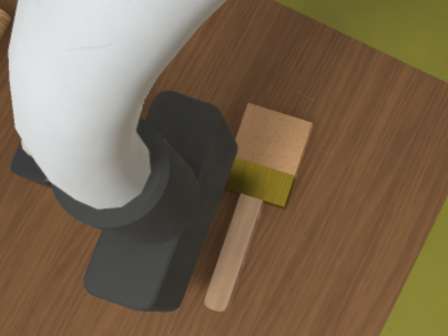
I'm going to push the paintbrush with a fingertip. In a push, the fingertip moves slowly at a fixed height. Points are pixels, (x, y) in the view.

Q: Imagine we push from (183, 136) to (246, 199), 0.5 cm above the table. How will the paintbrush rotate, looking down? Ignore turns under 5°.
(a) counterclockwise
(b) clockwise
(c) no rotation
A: a
